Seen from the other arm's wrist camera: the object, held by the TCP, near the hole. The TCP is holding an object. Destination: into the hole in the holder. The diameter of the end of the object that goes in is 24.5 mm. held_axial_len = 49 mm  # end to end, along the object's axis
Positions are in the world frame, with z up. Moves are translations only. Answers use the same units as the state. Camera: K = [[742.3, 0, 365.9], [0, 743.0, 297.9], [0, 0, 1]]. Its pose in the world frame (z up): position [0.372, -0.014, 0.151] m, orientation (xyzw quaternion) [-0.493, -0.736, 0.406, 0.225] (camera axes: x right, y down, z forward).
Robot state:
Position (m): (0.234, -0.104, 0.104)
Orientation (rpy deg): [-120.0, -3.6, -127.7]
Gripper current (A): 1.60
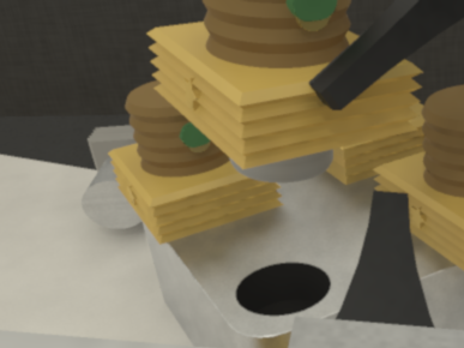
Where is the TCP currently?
(0.234, -0.104, 0.104)
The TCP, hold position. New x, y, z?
(0.234, -0.104, 0.104)
